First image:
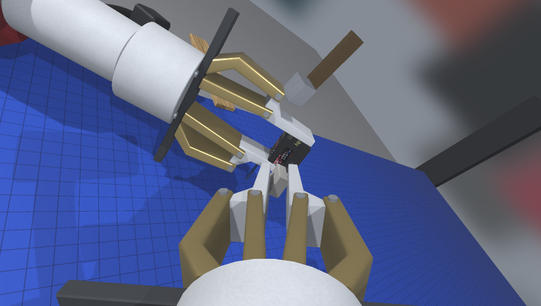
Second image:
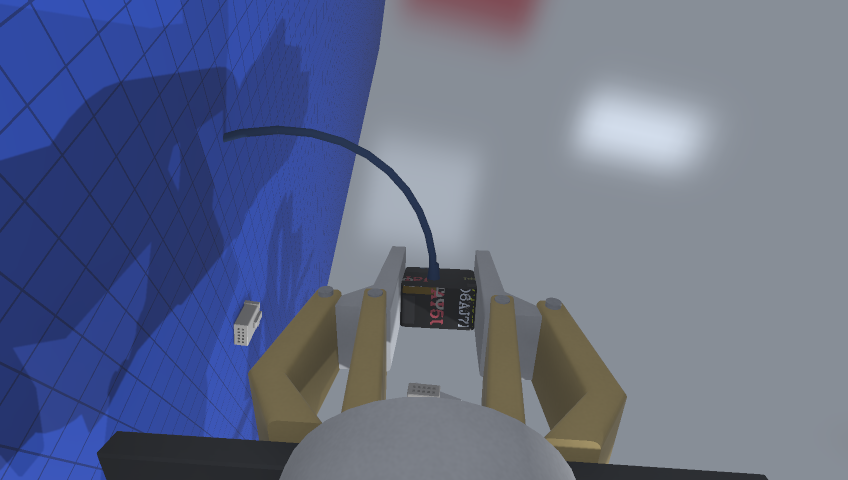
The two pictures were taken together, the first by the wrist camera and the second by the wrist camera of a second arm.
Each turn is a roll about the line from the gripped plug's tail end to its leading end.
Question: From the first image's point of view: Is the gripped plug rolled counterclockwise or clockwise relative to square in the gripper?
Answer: clockwise
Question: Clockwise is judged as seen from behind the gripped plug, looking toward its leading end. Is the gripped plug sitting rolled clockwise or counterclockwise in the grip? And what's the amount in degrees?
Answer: 29° clockwise
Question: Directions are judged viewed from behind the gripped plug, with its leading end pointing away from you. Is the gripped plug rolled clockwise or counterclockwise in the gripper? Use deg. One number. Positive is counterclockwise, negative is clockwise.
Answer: -29
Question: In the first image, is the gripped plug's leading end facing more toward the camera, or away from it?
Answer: away
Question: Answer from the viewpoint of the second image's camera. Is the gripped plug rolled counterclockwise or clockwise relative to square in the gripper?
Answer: counterclockwise
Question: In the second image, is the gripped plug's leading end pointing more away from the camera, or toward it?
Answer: toward
